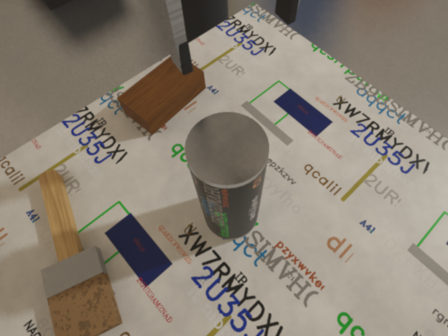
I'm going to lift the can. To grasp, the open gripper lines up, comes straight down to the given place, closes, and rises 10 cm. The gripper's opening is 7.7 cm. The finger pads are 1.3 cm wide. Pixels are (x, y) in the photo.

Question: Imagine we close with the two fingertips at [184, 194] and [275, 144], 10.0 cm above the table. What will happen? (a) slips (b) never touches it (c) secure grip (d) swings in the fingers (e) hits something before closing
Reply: c
